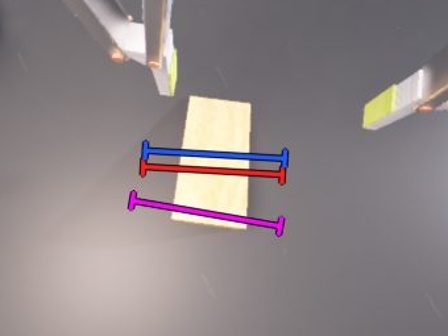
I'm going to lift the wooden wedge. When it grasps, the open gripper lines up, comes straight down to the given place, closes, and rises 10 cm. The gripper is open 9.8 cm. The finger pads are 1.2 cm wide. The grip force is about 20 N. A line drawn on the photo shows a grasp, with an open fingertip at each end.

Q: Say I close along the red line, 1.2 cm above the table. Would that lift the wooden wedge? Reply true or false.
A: true
